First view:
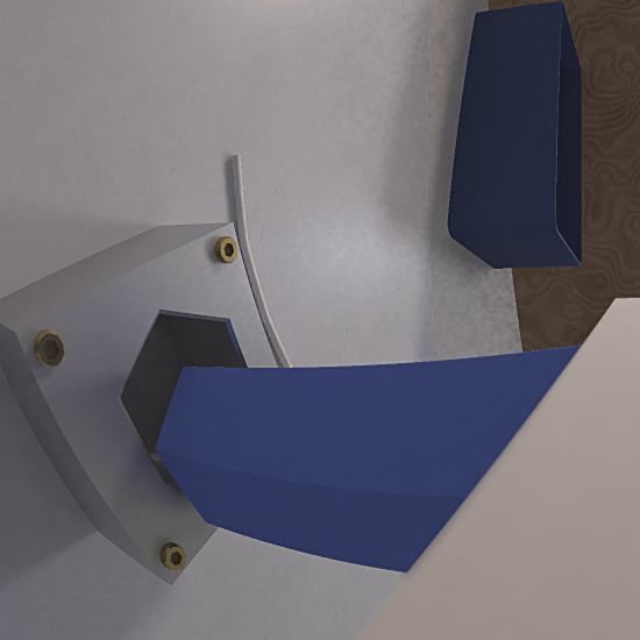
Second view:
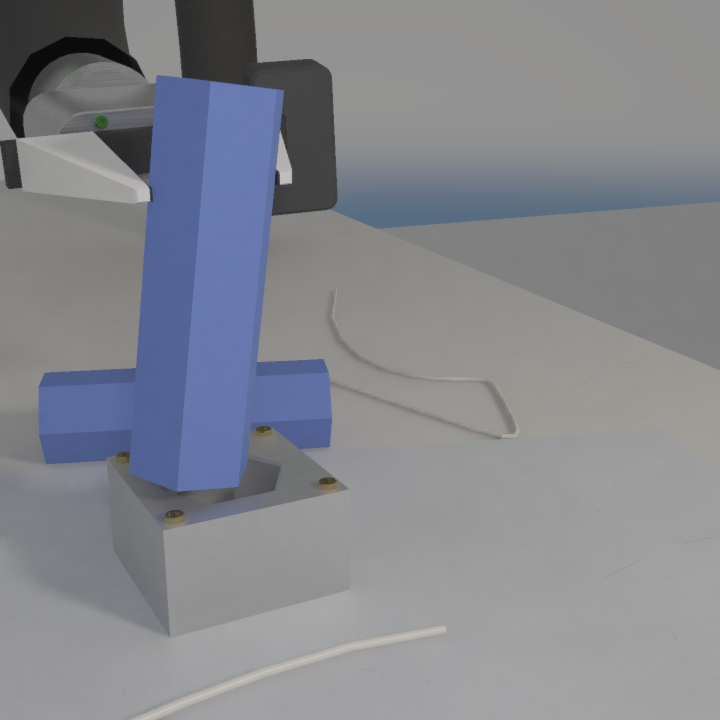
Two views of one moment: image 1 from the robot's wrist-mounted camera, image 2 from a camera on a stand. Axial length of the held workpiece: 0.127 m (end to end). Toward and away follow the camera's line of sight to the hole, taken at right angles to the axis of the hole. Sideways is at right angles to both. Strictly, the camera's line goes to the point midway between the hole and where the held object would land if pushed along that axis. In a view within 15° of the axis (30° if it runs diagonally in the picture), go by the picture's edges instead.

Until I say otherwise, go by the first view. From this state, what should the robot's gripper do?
Tilt the held workpiece's back end 5.6° toward the bottom of the picture and 5.4° to the far side, pivoting on its tip. Move the held workpiece 8 mm toward the top of the picture and 8 mm to the near side. Then guide it straight in.
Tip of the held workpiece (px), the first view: [225, 442]
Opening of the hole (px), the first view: [195, 397]
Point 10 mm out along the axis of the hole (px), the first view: [220, 405]
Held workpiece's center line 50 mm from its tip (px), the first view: [386, 459]
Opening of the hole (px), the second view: [222, 476]
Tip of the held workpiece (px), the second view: [189, 469]
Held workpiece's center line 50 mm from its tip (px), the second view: [201, 325]
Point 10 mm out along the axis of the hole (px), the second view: [221, 448]
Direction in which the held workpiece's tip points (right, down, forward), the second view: [-0.12, 0.96, 0.24]
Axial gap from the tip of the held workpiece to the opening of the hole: 5 mm
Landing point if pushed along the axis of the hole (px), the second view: [190, 481]
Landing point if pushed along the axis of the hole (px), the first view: [213, 438]
